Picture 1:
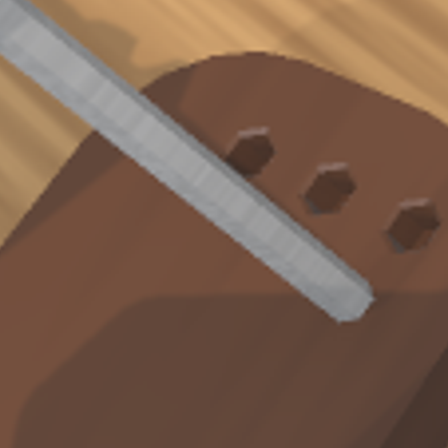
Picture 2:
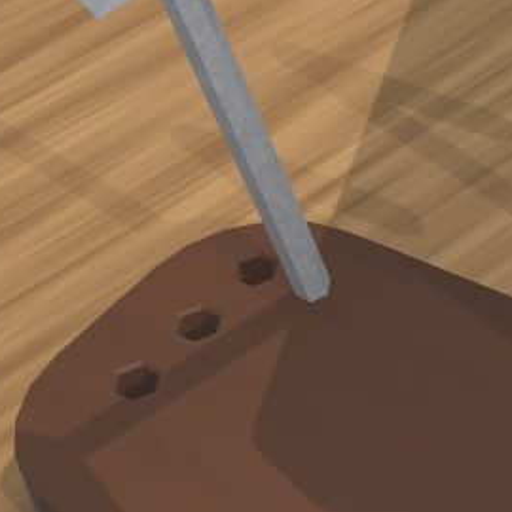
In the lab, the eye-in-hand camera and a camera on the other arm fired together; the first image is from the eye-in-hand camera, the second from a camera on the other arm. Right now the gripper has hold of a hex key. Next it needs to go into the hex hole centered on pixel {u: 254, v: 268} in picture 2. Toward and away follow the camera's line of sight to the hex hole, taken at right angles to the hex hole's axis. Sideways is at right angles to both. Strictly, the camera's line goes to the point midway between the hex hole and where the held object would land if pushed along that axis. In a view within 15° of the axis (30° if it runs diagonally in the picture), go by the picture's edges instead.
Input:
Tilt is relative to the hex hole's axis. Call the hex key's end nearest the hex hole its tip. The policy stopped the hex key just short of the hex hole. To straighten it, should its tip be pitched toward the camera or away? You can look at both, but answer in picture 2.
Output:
Its tip should be pitched toward the camera.
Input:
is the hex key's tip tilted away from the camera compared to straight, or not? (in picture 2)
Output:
yes
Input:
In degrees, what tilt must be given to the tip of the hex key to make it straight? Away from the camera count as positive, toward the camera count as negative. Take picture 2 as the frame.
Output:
-8°
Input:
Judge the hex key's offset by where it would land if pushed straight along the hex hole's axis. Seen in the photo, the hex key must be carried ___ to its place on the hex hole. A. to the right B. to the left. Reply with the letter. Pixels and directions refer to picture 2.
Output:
B
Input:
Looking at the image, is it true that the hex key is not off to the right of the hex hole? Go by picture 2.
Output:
No
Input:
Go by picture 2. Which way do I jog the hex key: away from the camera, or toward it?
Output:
away
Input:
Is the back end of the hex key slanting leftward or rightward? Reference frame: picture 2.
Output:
It slants leftward.
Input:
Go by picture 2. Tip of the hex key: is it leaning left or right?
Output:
Right.
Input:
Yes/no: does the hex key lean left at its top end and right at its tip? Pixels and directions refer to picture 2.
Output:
yes
